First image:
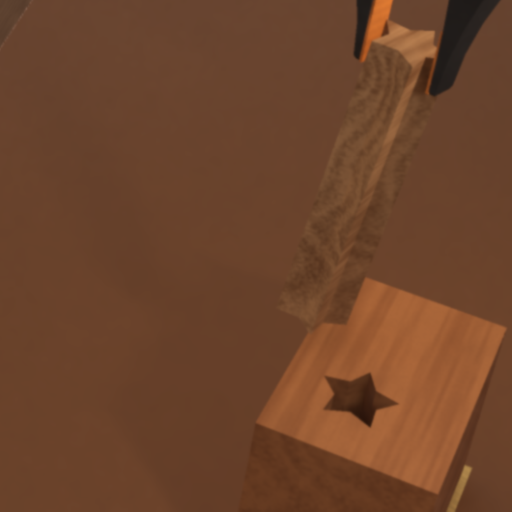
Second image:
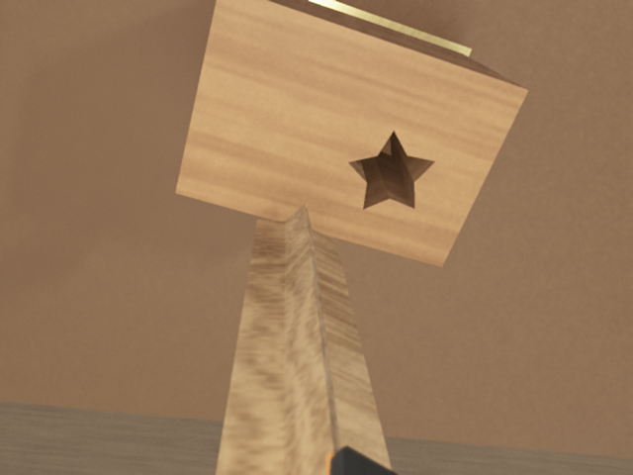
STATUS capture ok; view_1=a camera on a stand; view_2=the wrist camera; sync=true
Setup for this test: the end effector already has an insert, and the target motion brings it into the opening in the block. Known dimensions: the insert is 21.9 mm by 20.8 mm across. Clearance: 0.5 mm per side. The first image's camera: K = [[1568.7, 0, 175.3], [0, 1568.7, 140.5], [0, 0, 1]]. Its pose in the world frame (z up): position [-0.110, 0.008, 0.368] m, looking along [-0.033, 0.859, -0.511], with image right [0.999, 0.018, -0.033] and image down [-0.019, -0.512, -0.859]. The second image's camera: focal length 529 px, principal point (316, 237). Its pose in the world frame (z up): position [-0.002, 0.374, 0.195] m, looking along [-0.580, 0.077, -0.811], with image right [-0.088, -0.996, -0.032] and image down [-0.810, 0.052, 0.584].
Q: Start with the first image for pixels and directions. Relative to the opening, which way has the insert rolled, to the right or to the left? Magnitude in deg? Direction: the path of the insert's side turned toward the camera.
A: left, 17°
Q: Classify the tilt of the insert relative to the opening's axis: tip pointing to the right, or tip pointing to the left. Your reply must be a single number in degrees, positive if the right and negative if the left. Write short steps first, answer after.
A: Tip at (311, 308)
50 mm back along its center line: (358, 183)
If it were straight, that would be at (339, 175)
The difference has a component of 20.4 px to the right
At about 3.54 px/mm, that's 20.4 / 3.54 = 5.8 mm
Its back end leans asin(5.8 / 50) = 7° that way, so its tip points to the left
=> -7
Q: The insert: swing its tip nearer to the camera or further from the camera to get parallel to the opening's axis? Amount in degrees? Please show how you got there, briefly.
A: If it were straight, the insert would be seen about 51° from end-on
It's seen about 49° from end-on
Its back end leans 51 - 49 = 2° nearer to the camera, so its tip points further from the camera
=> nearer, 2°
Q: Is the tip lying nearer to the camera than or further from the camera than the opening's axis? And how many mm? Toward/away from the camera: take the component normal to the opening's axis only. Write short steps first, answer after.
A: The first image: tip at (311, 308), opening at (357, 397)
The second image: tip at (293, 242), opening at (391, 175)
Let g be the gap along the axis, d the offset away from the first image's camera, and s the offset to the right in the first image
s ≈ -19.0 mm
In the first image it looks 22.2 mm out along the axis: 0.74 g + 0.67 d + 0.02 s = 22.2
In the second image it looks -30.7 mm across the axis (right is positive): -0.86 d + 0.52 s = -30.7
Solving: g = 8.6 mm, d = 24.2 mm
=> further, 24.2 mm
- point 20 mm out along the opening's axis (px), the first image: (369, 346)
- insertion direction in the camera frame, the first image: [-0.11, 0.82, 0.56]
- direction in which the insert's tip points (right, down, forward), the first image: [-0.22, 0.78, 0.59]
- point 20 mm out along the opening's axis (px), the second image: (403, 204)
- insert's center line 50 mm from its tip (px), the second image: (296, 341)
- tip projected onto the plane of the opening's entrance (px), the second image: (293, 228)
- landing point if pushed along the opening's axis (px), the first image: (307, 329)
